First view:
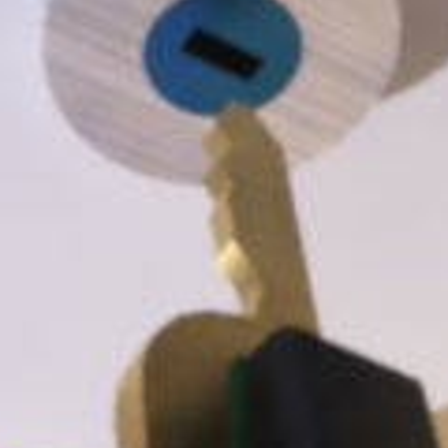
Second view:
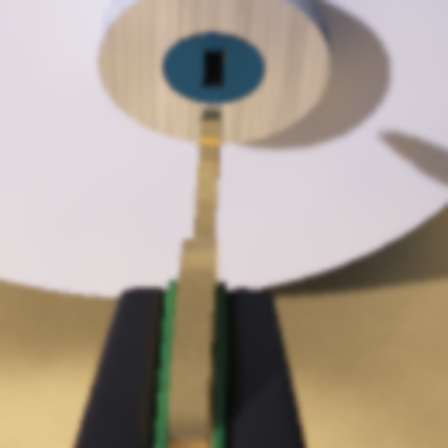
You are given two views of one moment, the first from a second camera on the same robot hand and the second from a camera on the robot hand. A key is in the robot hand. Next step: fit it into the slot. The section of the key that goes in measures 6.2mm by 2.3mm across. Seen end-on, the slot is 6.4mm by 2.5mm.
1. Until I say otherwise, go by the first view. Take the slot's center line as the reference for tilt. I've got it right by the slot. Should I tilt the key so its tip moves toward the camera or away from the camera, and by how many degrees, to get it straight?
Tip away from the camera, 2°
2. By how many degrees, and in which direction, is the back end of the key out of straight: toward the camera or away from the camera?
2°, away from the camera
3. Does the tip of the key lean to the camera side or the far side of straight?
It leans to the camera side, by 2°.
